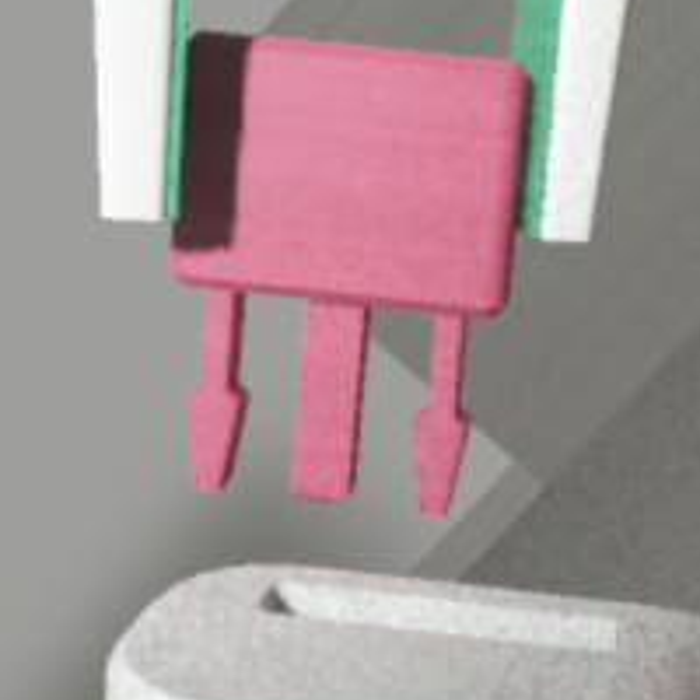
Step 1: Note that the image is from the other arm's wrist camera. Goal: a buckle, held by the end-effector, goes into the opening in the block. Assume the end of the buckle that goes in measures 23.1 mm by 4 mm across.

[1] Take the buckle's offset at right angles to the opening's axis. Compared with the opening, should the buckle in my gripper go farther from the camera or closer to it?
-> It should go closer to the camera.
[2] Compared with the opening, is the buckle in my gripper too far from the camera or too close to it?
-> It's too far from the camera.
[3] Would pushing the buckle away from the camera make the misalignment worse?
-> Yes
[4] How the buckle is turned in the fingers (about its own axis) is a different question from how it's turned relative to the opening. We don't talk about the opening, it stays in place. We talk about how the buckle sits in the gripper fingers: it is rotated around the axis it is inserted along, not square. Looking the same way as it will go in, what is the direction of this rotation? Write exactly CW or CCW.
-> CW
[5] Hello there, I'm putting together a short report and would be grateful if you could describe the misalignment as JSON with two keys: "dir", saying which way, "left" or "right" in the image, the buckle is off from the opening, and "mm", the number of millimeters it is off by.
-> {"dir": "left", "mm": 9.4}
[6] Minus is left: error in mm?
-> -9.4 mm
